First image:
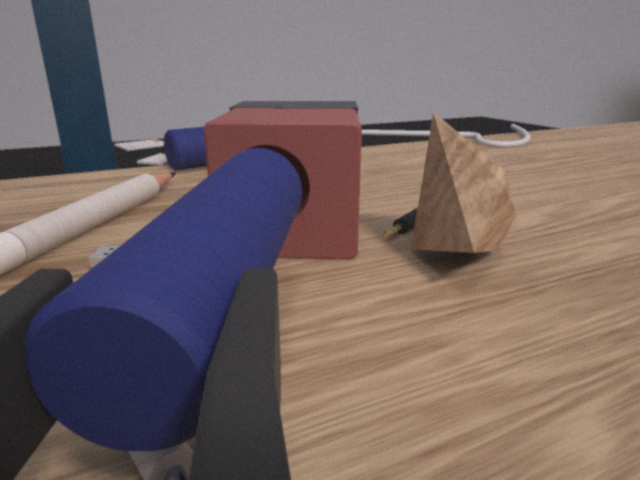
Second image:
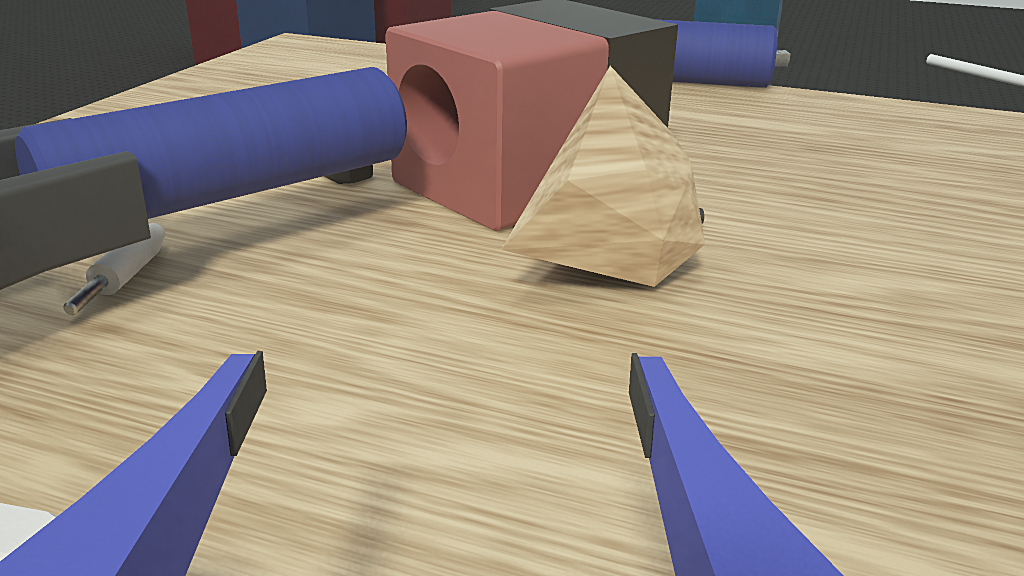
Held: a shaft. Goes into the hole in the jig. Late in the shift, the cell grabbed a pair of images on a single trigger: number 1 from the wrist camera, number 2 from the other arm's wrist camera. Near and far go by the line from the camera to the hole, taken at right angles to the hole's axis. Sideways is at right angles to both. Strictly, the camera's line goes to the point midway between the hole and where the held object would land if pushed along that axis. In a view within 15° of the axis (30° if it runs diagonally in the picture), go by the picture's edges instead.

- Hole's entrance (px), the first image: (267,187)
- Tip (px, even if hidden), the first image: (261,188)
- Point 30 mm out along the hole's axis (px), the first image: (255,210)
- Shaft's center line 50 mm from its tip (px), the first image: (223,239)
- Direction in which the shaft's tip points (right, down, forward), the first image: [0.08, -0.37, 0.92]
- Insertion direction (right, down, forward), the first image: [0.04, -0.37, 0.93]
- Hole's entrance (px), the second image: (427,115)
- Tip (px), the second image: (384,113)
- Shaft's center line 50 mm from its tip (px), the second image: (242,142)
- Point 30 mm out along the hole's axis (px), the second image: (353,132)
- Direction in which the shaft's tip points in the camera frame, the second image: [0.78, -0.28, 0.56]
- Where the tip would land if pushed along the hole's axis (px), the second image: (427,103)
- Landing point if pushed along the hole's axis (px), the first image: (268,177)
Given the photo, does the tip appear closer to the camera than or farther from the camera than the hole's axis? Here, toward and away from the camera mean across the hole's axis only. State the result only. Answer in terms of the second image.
Closer
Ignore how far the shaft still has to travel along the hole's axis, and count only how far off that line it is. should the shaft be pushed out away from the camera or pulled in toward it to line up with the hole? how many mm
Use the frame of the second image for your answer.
pushed out away from the camera, 2 mm
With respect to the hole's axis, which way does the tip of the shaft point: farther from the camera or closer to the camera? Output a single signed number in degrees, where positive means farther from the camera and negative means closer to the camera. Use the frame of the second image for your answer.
-2
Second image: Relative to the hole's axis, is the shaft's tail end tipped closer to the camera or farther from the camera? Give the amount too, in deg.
Farther, 2 degrees
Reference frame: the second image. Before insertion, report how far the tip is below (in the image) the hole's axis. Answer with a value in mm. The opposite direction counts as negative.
-4
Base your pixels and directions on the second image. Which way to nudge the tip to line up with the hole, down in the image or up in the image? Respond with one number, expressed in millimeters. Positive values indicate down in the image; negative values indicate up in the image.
4
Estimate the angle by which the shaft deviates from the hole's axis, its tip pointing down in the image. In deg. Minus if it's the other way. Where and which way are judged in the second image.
1
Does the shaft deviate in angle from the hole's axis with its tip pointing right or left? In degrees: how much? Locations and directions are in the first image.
Right, 2 degrees
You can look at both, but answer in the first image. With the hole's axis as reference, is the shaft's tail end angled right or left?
Left
